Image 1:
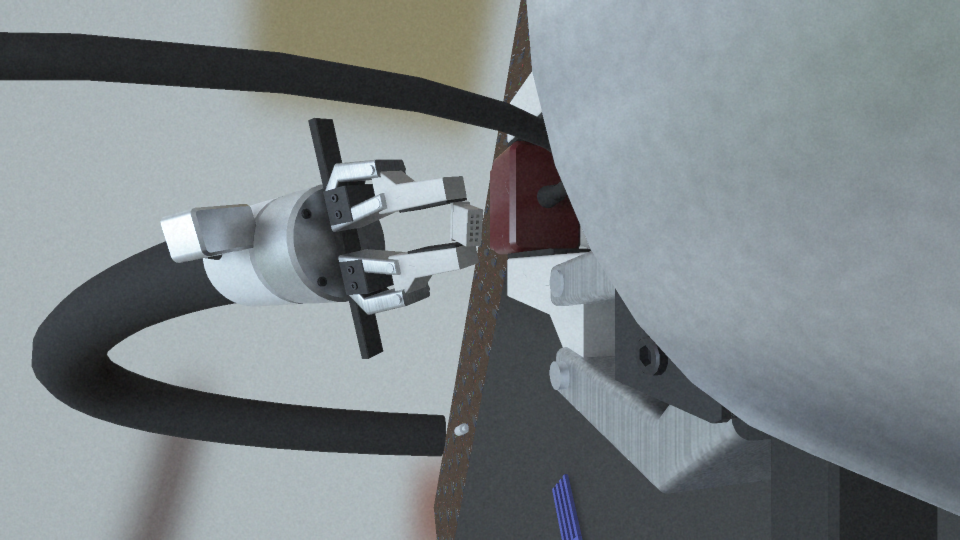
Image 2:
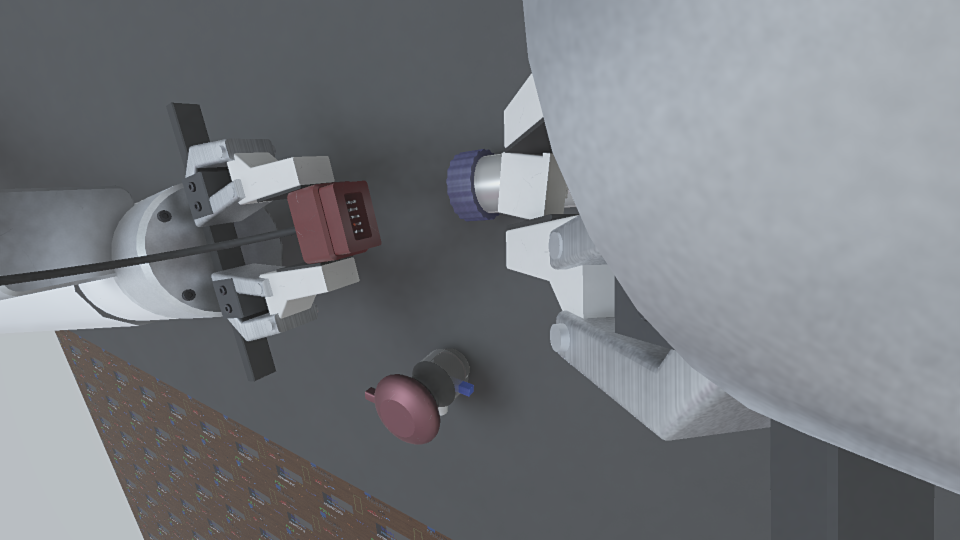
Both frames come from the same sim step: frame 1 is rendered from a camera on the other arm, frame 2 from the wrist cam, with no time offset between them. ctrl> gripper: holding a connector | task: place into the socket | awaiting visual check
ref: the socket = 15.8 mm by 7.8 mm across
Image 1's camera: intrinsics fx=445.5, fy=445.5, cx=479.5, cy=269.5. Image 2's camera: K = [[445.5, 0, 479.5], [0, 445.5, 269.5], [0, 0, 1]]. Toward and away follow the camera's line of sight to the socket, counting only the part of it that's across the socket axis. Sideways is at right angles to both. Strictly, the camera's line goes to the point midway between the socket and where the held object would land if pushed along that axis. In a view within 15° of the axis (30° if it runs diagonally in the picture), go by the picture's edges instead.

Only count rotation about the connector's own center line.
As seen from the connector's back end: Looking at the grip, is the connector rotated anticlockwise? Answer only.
Yes
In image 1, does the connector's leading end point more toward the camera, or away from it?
Toward
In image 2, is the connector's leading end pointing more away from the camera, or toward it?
Away
